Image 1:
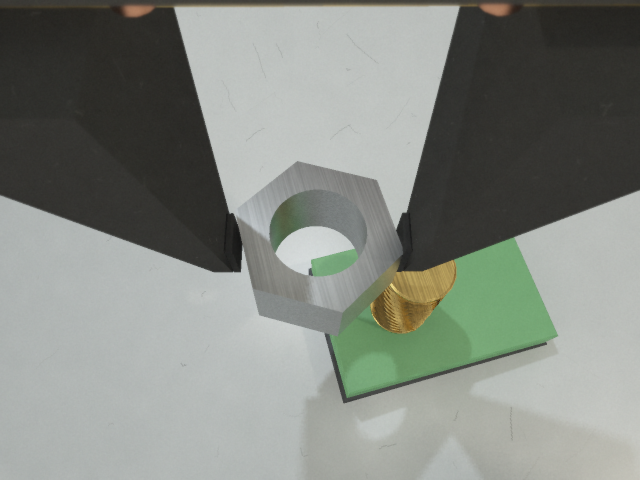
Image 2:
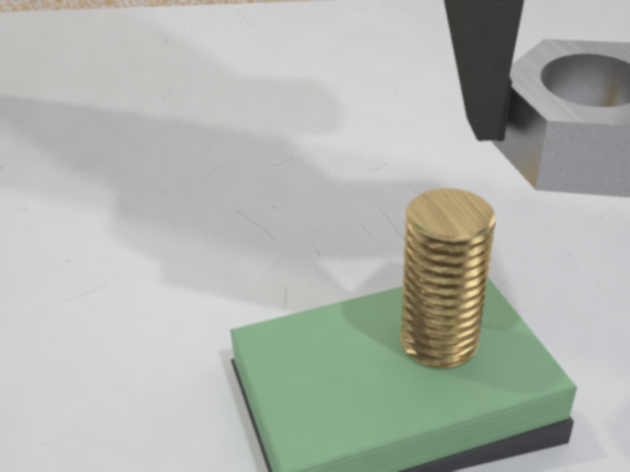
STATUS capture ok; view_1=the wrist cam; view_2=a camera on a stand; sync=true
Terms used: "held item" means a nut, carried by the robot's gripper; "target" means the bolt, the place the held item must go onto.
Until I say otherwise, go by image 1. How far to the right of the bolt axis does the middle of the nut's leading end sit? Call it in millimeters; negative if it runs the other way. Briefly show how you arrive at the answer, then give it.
Leading end at [316, 264], bolt at [420, 266]
Gap along the axis ≈ 14.4 mm
Pushed straight on, it lands at [316, 279]
Its miss has a component of 96.1 px to the left
Scale that way ≈ 3.17 px/mm
Offset = 96.1 / 3.17 = 30.3 mm
Answer: -30.3

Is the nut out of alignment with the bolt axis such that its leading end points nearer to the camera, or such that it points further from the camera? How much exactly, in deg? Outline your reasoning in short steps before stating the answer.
Leading end at [316, 264]
20 mm back along its center line: [318, 231]
If it were straight, that would be at [316, 237]
The difference has a component of 6.3 px further from the camera
At about 3.68 px/mm, that's 6.3 / 3.68 = 1.7 mm
Its tail end leans asin(1.7 / 20) = 5° that way, so its leading end points nearer to the camera
Answer: nearer, 5°

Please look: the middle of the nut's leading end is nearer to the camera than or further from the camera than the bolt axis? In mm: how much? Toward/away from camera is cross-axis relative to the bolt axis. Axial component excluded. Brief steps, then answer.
Image 1: leading end at [316, 264], bolt at [420, 266]
Image 2: leading end at [578, 148], bolt at [450, 210]
Let g be the gap along the axis, d the offset away from image 1's camera, and s the offset to the right in image 1
s ≈ -30.3 mm
In image 1 it looks -13.8 mm out along the axis: 0.38 g + 0.9 d + 0.23 s = -13.8
In image 2 it looks 18.9 mm out along the axis: 0.82 g - 0.58 d + 0.03 s = 18.9
Solving: g = 14.5 mm, d = -13.7 mm
Answer: nearer, 13.7 mm
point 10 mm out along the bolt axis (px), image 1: [426, 255]
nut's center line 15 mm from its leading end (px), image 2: [589, 98]
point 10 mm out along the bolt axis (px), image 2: [453, 179]
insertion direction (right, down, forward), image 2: [0.04, 0.80, 0.60]
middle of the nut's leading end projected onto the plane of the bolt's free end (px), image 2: [569, 194]
